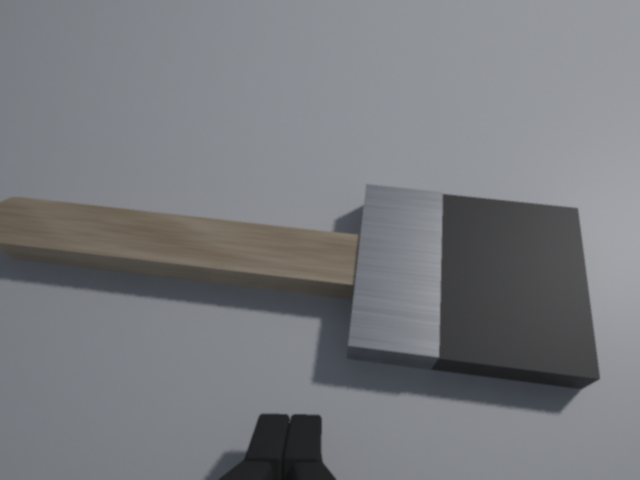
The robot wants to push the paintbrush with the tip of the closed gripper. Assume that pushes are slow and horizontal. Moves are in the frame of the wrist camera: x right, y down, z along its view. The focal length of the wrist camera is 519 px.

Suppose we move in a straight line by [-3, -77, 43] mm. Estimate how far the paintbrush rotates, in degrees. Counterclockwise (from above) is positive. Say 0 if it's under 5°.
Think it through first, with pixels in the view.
The push goes from [290, 438] to [288, 176].
In the view, it goes mostly up.
The center of mass is at [352, 267]. Projected to the push's height, it's at [353, 263].
The push's line passes left of the center of mass.
Pushing up, left of the center of mass, turns it clockwise.
Answer: -30
